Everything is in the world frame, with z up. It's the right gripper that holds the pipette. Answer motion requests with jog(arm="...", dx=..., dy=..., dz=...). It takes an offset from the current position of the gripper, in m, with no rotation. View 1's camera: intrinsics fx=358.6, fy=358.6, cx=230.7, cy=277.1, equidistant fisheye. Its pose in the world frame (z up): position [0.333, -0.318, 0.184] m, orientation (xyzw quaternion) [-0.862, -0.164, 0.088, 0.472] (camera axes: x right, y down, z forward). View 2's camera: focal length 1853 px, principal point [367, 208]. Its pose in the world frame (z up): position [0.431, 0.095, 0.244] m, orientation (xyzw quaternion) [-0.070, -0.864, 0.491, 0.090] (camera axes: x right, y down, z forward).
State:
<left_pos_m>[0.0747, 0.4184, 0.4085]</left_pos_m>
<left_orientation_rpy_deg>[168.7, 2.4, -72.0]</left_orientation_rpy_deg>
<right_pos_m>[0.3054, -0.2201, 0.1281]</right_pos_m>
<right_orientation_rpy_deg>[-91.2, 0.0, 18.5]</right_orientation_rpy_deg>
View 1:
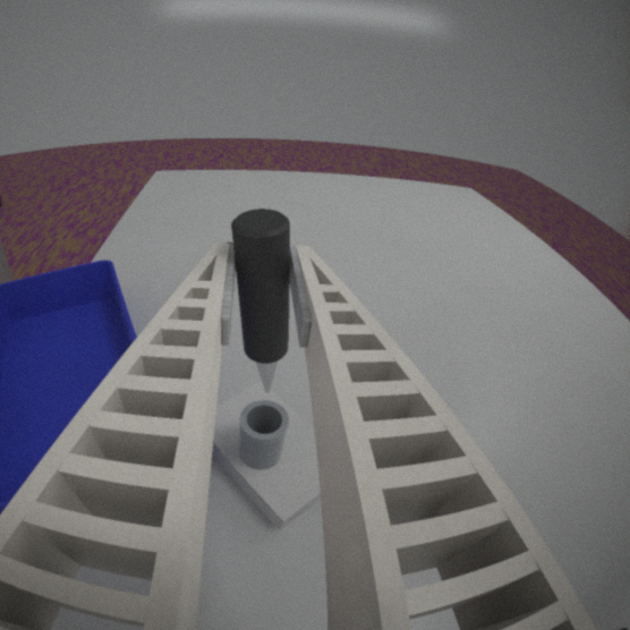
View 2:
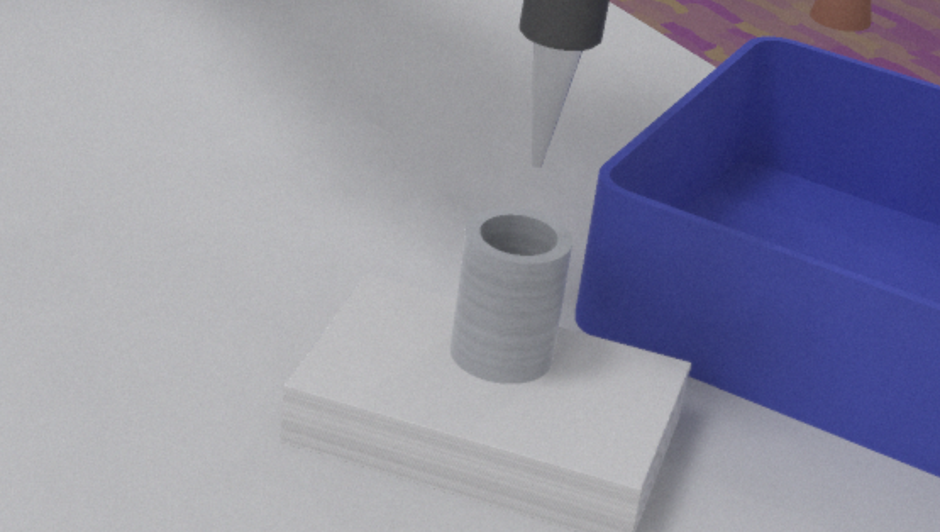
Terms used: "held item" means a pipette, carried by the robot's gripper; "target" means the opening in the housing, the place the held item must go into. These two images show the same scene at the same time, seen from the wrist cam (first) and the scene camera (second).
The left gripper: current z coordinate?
0.4085

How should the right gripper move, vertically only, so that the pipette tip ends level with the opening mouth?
jog(arm="right", dx=0.0000, dy=0.0000, dz=-0.0179)

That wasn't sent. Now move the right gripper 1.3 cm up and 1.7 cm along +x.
jog(arm="right", dx=0.0170, dy=0.0000, dz=0.0130)
